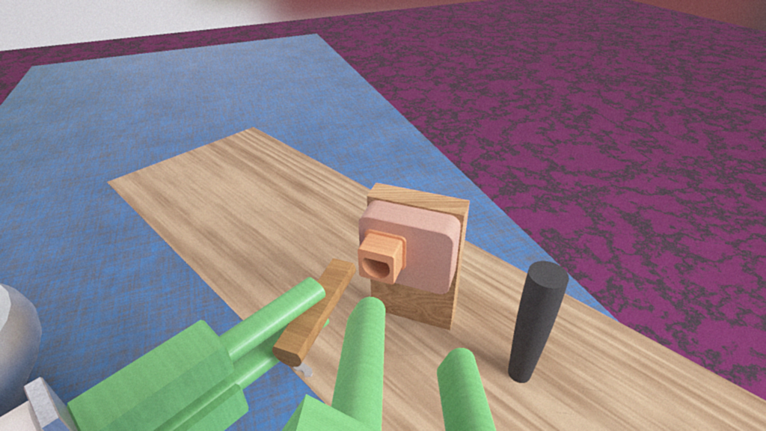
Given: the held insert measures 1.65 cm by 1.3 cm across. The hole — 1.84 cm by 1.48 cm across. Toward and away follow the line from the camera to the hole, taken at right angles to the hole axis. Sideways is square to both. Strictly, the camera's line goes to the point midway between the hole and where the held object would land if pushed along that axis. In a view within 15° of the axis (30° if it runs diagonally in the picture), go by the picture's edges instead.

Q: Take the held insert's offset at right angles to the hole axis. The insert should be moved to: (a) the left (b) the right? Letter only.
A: b
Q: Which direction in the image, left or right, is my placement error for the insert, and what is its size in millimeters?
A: Left, 17 mm
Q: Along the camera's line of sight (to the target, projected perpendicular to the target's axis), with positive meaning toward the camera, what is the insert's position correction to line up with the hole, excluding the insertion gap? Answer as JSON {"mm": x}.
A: {"mm": 8}
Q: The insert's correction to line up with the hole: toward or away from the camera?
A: Toward
